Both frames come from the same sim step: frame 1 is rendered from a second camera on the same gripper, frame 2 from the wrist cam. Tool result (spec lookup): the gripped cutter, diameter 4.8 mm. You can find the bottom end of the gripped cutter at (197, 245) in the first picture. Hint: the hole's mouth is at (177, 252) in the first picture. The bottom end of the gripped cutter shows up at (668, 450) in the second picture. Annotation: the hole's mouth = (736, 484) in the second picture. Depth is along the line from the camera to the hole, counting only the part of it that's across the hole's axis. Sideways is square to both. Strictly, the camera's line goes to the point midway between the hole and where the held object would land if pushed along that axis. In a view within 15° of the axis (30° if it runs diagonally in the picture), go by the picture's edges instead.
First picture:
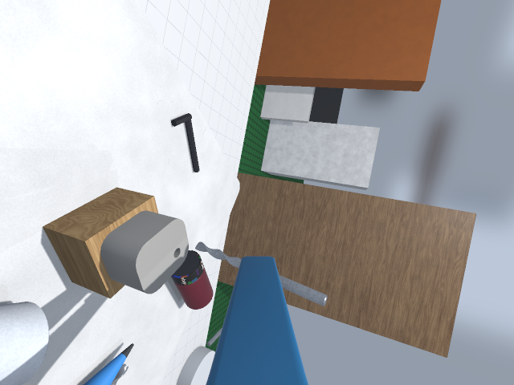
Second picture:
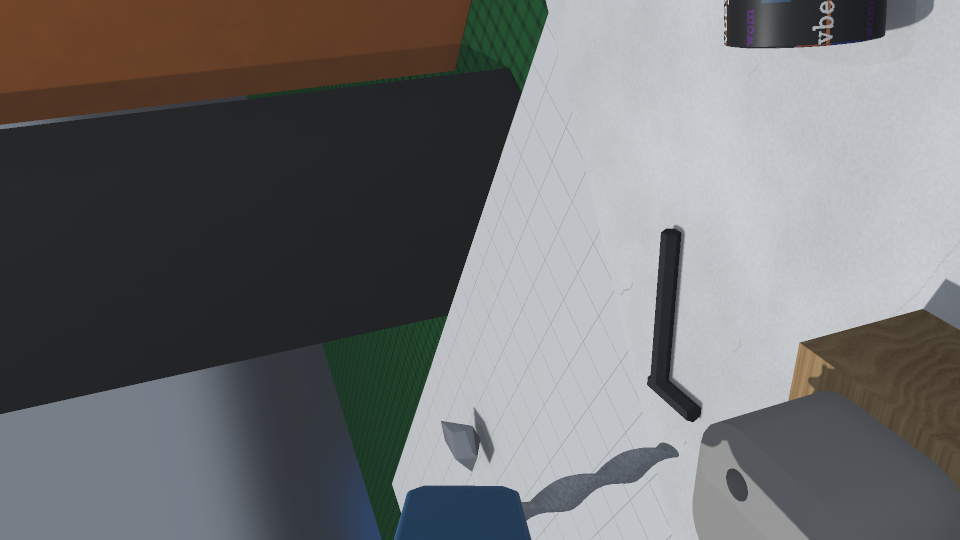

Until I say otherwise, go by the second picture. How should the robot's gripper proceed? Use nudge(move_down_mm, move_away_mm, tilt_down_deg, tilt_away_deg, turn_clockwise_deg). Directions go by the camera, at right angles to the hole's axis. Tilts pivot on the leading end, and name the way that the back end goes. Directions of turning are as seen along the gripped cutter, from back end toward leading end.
nudge(8.0, -6.0, -5, 5, 0)
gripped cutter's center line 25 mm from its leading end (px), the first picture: (236, 261)
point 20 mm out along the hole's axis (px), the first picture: (210, 263)
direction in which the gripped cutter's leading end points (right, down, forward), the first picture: [-0.87, -0.25, 0.43]
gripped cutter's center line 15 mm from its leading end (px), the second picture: (593, 482)
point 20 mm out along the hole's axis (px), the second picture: (623, 522)
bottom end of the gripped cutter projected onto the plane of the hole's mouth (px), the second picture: (698, 440)
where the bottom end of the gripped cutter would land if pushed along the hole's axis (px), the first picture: (189, 242)
